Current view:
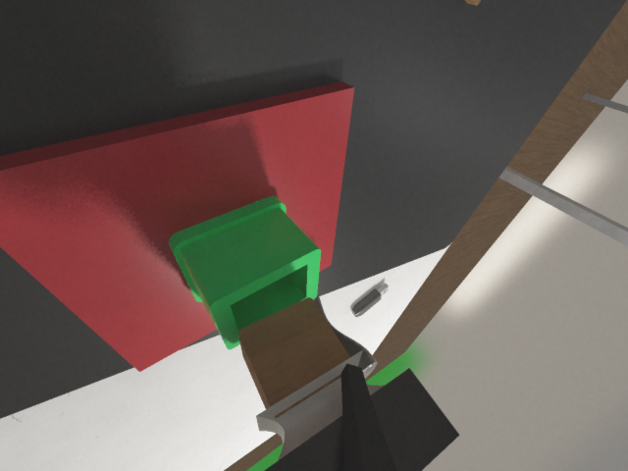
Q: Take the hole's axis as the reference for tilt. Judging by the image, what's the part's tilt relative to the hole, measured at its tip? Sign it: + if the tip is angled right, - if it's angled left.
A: 5°
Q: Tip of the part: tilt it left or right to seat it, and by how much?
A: Left by 5°
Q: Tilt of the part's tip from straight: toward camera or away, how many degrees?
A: Toward, 2°
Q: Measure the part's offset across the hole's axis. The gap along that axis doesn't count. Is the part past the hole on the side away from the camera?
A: Yes
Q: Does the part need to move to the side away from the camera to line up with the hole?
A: No
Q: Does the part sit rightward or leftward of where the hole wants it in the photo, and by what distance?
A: Leftward, 4 mm
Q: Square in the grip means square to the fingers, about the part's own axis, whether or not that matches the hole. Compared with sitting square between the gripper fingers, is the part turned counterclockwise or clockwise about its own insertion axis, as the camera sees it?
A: Counterclockwise
